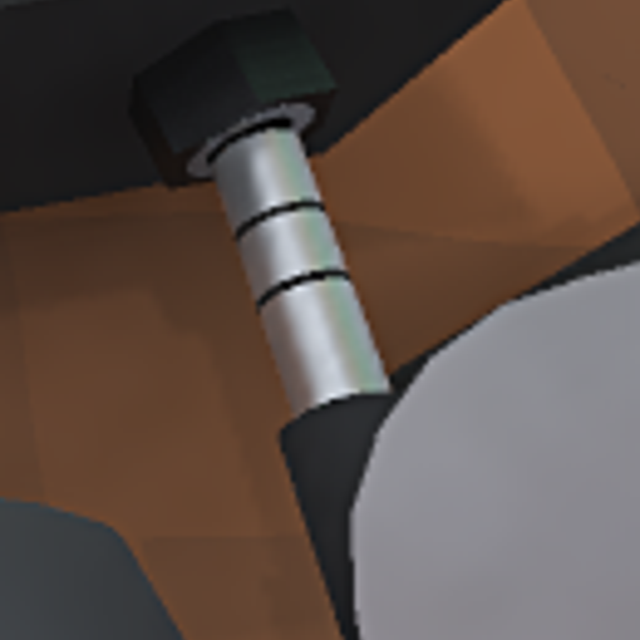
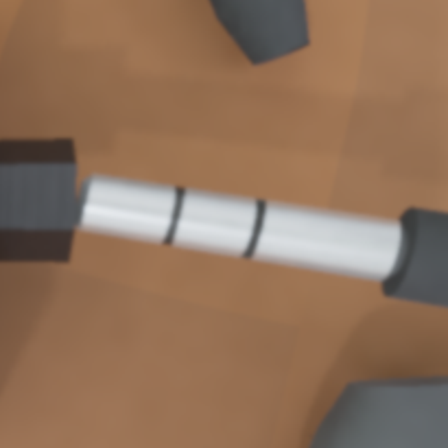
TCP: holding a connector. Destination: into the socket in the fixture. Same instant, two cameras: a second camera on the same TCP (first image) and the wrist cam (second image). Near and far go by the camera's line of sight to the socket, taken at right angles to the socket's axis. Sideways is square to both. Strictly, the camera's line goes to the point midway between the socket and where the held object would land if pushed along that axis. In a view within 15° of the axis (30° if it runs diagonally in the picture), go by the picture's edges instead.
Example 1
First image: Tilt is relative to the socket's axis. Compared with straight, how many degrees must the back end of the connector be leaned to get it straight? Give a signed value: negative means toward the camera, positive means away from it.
+8.8°

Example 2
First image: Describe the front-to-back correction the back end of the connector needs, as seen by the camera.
Leaning away from the camera

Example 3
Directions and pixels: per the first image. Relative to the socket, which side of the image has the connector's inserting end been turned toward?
Right

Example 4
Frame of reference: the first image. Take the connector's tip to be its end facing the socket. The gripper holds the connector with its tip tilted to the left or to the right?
The tip is tilted to the right.
